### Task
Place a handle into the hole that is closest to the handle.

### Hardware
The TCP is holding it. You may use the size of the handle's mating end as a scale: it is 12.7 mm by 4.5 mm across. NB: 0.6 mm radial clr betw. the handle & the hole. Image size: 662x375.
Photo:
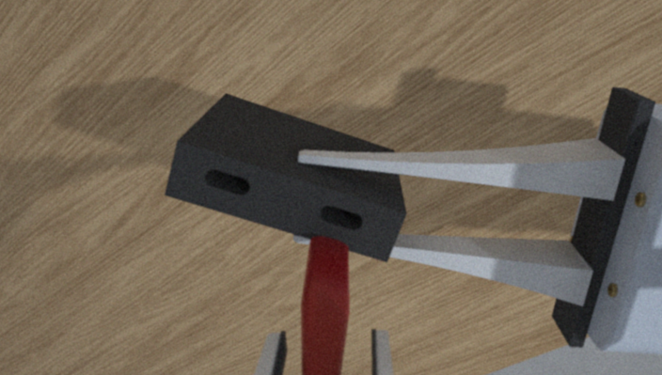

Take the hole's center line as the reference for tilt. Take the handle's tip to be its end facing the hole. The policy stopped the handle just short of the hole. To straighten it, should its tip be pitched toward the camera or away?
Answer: Its tip should be pitched toward the camera.
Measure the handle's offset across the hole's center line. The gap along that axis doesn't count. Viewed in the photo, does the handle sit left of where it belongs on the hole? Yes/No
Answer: Yes
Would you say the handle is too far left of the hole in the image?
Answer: Yes
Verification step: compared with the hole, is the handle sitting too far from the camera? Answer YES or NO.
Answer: YES
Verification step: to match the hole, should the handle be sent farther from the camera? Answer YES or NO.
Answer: NO
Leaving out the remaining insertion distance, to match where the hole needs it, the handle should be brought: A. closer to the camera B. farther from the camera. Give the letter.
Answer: A
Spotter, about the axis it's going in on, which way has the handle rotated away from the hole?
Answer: Counterclockwise
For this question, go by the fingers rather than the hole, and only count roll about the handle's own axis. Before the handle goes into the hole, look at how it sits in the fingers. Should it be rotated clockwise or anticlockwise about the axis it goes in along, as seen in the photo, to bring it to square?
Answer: It should be rotated anticlockwise.
